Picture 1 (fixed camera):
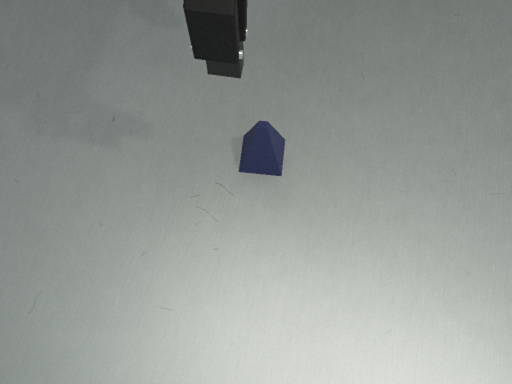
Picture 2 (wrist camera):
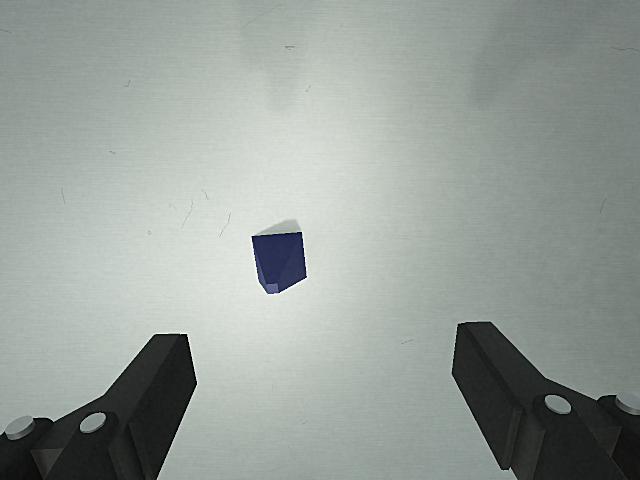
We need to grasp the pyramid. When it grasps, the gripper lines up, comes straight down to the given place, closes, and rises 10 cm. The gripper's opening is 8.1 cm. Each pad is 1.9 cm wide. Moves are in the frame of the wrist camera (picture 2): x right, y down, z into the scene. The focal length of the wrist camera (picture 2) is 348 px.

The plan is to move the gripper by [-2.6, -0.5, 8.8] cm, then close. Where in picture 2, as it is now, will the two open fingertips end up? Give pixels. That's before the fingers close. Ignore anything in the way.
[204, 296] and [347, 290]

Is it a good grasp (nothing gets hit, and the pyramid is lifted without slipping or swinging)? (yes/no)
yes

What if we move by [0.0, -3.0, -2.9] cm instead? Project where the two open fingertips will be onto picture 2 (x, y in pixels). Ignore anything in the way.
[147, 269] and [504, 256]

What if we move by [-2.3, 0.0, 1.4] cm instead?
[141, 345] and [373, 336]

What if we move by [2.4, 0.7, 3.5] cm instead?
[283, 347] and [480, 339]
